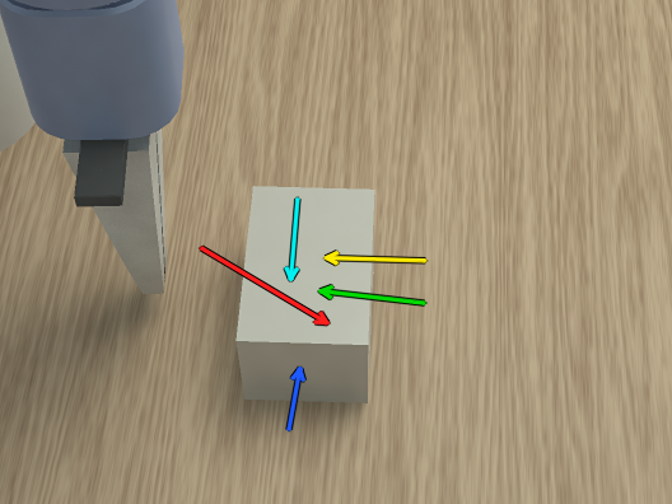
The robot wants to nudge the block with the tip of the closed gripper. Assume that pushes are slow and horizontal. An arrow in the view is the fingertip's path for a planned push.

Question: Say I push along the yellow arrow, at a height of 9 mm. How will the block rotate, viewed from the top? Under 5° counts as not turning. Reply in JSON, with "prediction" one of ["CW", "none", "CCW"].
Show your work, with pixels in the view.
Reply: The push goes from (424, 260) to (326, 257).
In the view, it goes mostly left.
The center of mass is at (310, 293). Projected to the push's height, it's at (311, 312).
The push's line passes above the center of mass.
Pushing left, above the center of mass, turns it counterclockwise.
Answer: {"prediction": "CCW"}
